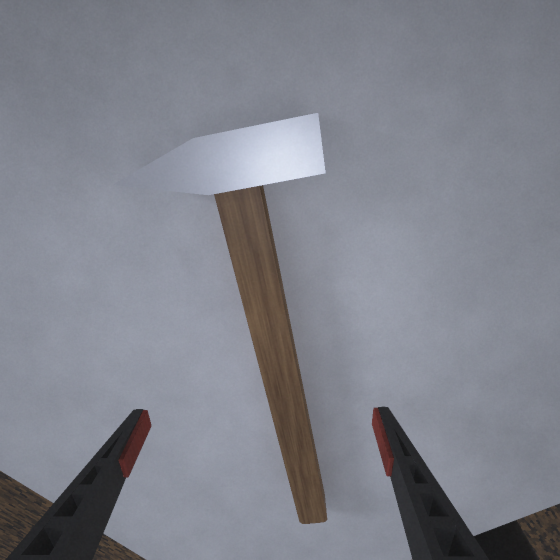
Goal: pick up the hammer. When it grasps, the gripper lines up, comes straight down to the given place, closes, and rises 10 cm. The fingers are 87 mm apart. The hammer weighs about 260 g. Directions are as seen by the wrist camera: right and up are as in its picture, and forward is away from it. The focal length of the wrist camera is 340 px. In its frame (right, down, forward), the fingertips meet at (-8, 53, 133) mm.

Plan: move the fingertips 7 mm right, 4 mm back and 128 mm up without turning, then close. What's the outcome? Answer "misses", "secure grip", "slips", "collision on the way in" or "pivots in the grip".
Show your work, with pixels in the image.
Open fingertips: (165, 88) and (394, 79)
Their height above the table: 7 mm
Way in: clear.
Between the pads: nothing. They close 6 mm to the side of it.
Answer: misses

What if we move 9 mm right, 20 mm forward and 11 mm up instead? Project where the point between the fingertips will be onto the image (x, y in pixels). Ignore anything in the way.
(281, 374)

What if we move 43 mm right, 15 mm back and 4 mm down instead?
(380, 443)
